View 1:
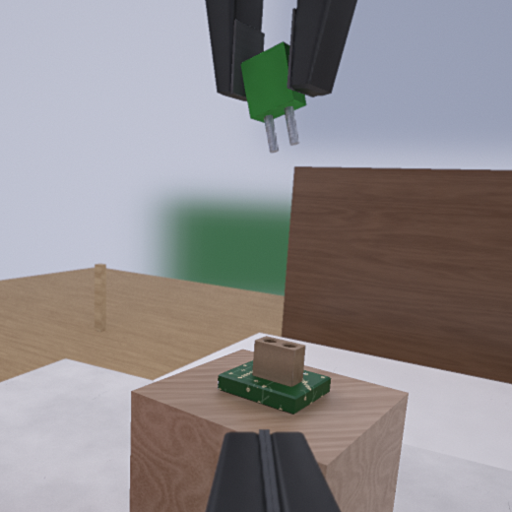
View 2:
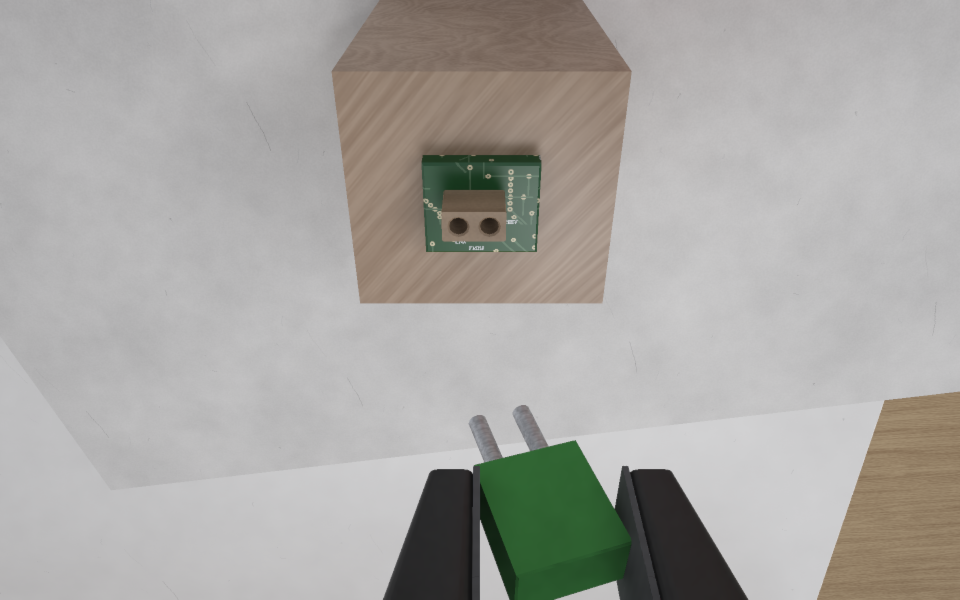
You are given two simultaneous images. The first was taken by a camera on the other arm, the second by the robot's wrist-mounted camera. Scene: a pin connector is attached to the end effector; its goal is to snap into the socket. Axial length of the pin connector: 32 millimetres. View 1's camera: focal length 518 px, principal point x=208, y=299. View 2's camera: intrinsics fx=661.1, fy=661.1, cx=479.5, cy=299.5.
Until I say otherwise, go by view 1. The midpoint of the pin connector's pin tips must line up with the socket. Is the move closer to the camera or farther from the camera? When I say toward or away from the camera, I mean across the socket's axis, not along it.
closer
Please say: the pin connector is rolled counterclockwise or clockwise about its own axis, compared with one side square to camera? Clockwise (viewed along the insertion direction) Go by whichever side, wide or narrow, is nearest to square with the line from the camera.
clockwise
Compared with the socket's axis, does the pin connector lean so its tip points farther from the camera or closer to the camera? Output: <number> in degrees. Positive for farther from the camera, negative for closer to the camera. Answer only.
-11
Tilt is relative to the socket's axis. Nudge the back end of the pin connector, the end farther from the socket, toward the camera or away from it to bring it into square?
Toward the camera
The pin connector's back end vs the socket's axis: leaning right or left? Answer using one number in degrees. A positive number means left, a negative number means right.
14
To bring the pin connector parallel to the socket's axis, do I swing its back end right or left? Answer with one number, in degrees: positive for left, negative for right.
-14
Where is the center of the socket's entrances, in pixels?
x=279, y=342
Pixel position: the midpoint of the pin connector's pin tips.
x=284, y=147
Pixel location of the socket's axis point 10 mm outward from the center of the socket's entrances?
x=282, y=315
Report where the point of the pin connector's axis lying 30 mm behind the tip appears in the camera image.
x=269, y=60
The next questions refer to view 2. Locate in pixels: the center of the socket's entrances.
x=473, y=226
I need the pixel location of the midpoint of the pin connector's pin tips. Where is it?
x=499, y=416
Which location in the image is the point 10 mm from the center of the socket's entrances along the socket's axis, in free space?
x=473, y=246
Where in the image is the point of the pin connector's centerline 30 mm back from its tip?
x=568, y=567
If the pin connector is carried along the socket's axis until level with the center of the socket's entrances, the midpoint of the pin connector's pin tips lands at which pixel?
x=492, y=232
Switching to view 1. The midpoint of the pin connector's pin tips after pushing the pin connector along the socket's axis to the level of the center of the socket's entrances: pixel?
x=270, y=338
